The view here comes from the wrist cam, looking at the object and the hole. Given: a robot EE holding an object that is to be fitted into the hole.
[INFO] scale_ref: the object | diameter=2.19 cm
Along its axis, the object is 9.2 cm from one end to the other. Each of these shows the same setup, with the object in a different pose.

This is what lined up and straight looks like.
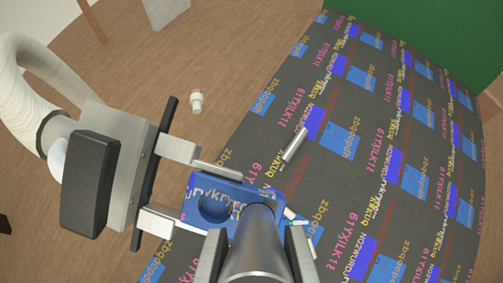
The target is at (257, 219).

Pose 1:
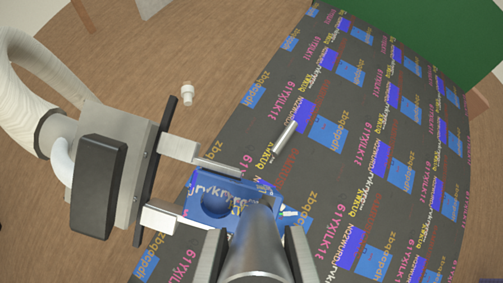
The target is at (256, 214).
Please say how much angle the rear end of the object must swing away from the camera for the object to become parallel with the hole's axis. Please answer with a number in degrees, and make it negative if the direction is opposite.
3

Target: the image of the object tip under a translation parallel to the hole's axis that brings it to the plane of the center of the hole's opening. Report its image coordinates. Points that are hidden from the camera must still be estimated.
(256, 215)

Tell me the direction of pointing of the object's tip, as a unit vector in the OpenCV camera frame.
[0.03, 0.11, 0.99]

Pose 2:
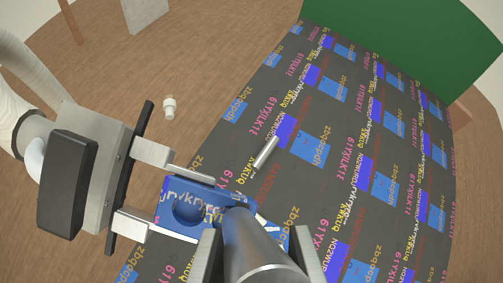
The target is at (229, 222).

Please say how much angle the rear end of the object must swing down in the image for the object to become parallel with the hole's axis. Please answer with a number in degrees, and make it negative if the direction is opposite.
0

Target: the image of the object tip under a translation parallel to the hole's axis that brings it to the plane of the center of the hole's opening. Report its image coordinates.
(238, 221)

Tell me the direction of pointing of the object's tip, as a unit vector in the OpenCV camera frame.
[-0.15, 0.15, 0.98]

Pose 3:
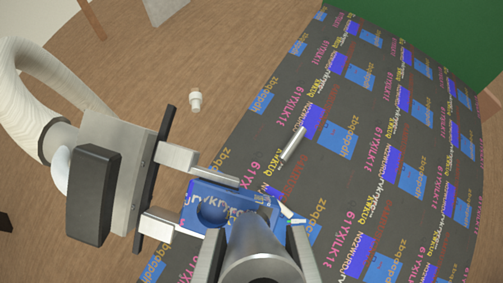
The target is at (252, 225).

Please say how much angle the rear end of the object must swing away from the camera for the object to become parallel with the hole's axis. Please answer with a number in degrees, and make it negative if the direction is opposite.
8

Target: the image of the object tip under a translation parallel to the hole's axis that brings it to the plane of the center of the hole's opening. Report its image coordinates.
(249, 225)

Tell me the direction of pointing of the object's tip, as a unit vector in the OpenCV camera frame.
[-0.04, 0.22, 0.98]

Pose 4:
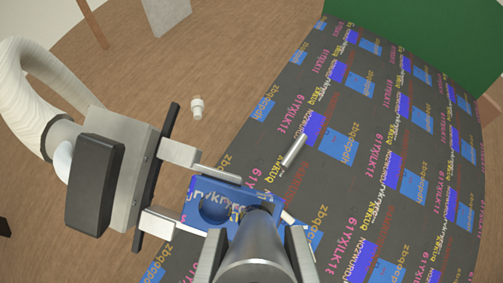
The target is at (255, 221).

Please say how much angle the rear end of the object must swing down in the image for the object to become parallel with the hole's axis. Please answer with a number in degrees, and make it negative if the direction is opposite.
3

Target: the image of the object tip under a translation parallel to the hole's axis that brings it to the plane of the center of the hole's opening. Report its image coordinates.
(257, 224)

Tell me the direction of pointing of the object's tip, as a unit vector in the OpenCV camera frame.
[0.04, 0.19, 0.98]

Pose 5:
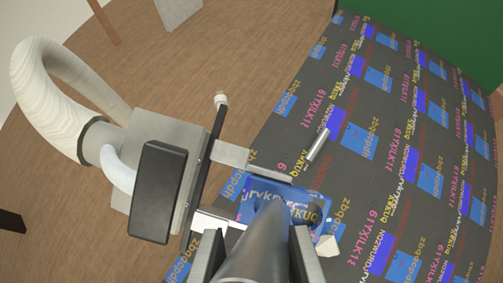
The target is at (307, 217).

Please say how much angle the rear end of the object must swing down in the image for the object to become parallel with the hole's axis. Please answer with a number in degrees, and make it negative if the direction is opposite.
-3

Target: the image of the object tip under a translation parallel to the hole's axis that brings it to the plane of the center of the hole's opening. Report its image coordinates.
(273, 209)

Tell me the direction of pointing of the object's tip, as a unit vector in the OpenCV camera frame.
[0.19, 0.05, 0.98]

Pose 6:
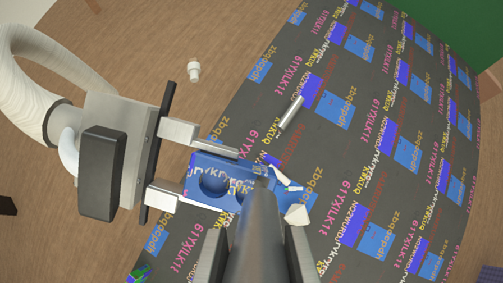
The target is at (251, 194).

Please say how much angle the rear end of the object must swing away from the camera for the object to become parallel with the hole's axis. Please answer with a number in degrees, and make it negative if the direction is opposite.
-1

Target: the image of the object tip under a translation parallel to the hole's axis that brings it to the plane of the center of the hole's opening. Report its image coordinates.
(259, 193)

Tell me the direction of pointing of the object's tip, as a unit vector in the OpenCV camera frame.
[0.06, -0.10, 0.99]
